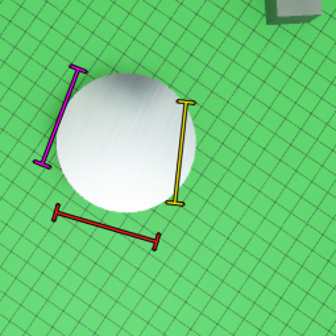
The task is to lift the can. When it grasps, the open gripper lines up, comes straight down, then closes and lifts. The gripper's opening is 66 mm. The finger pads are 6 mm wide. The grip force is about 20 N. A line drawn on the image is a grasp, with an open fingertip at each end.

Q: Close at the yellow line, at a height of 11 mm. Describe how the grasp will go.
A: It slips out as the fingers close.
